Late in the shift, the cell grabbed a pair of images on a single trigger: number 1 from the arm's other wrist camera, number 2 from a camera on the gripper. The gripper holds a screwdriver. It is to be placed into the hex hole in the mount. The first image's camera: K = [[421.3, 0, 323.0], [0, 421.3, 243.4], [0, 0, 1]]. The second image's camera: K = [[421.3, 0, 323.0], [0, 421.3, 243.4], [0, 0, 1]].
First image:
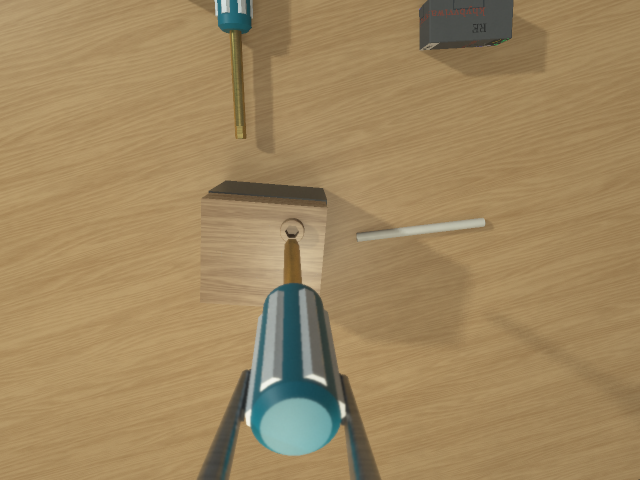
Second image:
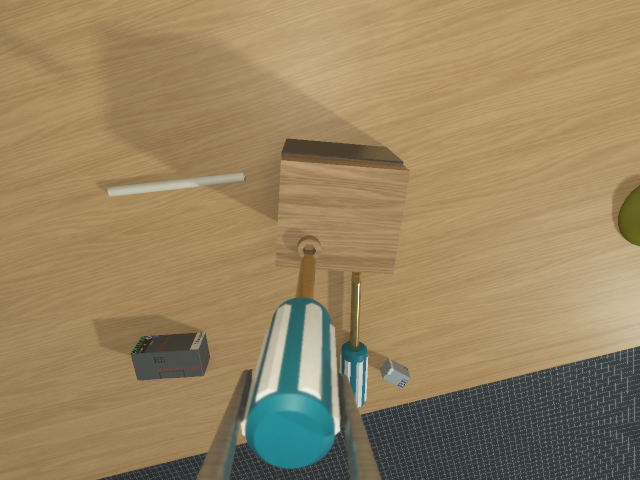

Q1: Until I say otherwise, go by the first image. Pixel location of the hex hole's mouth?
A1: (292, 231)

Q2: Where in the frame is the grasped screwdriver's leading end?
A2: (291, 244)

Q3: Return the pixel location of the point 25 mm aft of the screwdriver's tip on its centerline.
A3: (292, 259)

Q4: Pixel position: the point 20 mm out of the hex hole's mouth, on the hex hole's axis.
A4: (291, 239)

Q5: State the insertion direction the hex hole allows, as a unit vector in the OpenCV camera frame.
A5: [-0.04, -0.25, 0.97]

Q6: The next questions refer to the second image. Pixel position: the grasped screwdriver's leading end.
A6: (308, 260)

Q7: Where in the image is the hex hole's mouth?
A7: (309, 250)

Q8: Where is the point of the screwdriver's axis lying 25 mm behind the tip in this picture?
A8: (307, 274)

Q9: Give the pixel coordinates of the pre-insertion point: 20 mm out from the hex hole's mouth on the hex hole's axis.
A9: (309, 262)

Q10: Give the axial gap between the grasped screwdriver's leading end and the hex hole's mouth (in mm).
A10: 23

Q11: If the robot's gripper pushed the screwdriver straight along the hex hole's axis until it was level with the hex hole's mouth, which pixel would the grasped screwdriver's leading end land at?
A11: (308, 246)

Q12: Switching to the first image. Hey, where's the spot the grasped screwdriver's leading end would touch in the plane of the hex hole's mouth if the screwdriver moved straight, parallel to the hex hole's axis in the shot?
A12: (292, 236)

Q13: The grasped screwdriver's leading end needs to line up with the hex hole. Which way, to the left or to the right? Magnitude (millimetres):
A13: 0 mm

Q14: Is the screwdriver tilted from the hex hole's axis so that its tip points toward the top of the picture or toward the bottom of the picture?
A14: up

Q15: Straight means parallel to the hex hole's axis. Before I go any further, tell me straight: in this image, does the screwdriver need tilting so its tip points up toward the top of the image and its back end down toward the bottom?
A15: No

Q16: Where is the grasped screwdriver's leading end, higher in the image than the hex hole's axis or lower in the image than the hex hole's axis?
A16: lower

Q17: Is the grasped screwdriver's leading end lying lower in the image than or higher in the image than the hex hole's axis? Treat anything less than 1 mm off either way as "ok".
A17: lower

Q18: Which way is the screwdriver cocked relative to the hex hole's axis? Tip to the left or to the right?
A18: left
